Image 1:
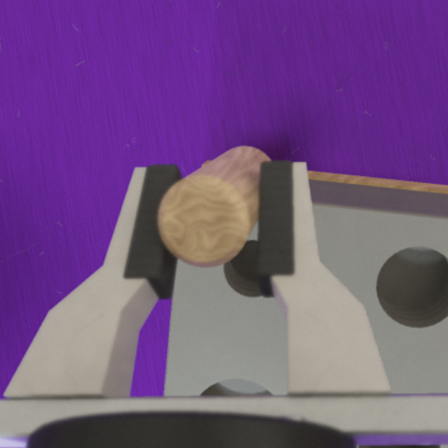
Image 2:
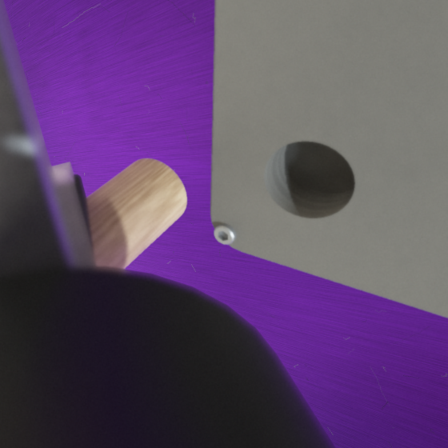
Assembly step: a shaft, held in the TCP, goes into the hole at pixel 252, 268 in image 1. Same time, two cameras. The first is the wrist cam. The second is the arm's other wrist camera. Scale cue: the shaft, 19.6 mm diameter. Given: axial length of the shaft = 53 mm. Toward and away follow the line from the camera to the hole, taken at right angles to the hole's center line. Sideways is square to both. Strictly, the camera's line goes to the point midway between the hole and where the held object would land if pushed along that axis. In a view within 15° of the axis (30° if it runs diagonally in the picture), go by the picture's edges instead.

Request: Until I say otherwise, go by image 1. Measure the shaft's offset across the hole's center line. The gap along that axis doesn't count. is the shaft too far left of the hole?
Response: yes
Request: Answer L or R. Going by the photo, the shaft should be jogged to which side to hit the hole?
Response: R
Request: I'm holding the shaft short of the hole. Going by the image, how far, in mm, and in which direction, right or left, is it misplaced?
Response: 12.6 mm, left
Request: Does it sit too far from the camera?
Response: No.
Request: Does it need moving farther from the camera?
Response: Yes.
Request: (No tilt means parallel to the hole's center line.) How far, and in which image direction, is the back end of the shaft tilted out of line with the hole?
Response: 3° to the left
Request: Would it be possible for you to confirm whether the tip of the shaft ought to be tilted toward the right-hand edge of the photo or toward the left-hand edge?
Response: It ought to be tilted toward the left-hand edge.
